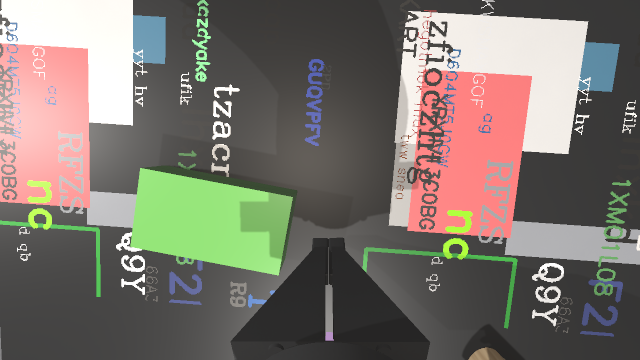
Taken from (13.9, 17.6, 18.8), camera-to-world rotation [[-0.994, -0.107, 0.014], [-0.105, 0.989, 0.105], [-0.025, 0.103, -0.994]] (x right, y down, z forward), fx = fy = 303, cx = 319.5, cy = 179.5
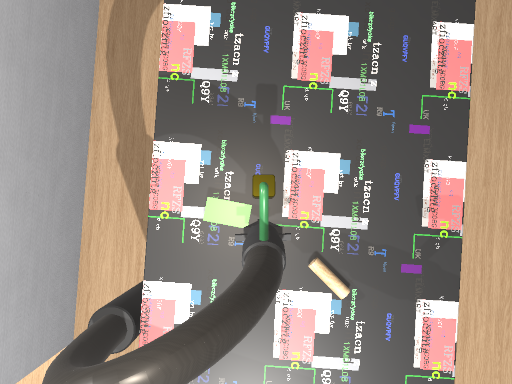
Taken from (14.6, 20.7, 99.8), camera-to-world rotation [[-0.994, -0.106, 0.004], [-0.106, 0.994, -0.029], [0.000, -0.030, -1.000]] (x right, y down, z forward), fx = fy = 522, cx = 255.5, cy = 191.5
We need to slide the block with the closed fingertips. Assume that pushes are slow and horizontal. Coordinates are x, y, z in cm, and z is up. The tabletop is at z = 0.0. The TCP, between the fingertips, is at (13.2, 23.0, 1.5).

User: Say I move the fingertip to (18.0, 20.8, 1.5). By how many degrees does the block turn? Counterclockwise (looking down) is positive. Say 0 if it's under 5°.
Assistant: 15

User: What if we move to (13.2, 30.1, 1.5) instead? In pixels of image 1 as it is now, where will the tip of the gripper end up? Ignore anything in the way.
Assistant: (316, 354)

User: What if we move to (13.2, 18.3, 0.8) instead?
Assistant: (337, 161)
